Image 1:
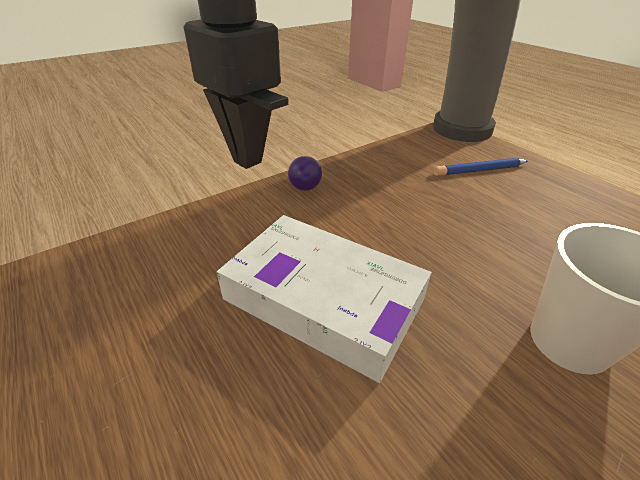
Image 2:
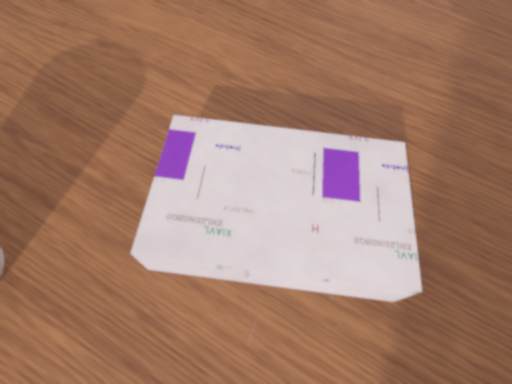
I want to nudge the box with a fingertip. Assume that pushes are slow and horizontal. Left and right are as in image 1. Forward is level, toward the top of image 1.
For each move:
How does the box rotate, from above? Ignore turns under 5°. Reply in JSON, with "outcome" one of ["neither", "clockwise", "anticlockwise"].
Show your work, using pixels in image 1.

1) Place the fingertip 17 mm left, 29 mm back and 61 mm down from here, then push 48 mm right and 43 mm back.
Center of mass: (324, 286)
Path: (233, 234) to (278, 265)
Looking along the push, its line passes 4 mm right of the center of mass.
That leaves almost no lever to turn it.
Answer: {"outcome": "neither"}
